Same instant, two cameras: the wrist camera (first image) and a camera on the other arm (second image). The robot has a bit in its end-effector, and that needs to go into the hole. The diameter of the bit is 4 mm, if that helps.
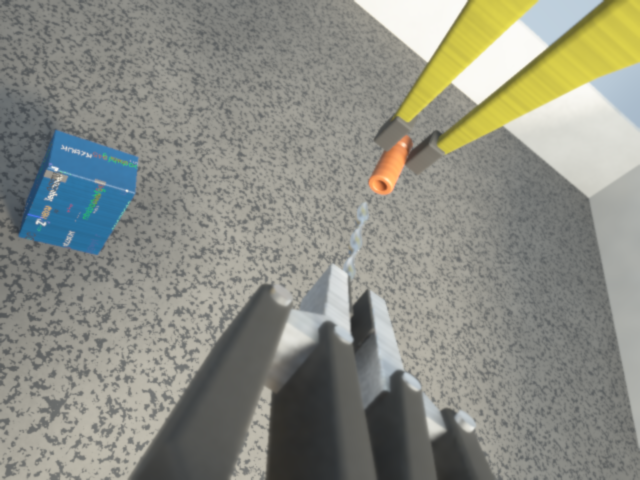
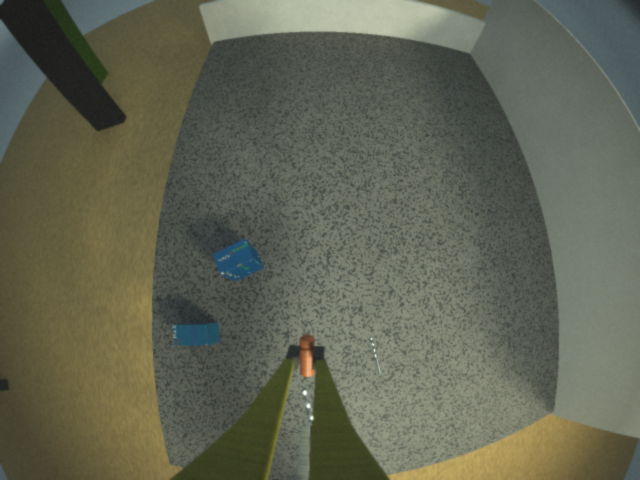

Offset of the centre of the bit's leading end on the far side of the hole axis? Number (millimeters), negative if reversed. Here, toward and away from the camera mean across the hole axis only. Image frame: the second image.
-1

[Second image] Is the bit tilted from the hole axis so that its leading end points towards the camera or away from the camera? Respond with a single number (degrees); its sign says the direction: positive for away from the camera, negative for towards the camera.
0

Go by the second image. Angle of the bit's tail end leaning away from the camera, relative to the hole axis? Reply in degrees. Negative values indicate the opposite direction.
0
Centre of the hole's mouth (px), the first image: (380, 185)
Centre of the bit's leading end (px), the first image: (364, 205)
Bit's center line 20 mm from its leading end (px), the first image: (351, 259)
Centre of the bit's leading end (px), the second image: (304, 389)
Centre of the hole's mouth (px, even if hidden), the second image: (307, 373)
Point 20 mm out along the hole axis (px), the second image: (307, 401)
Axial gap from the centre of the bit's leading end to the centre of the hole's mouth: 11 mm
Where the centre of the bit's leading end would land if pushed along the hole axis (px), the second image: (303, 374)
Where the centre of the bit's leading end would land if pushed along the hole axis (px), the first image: (376, 181)
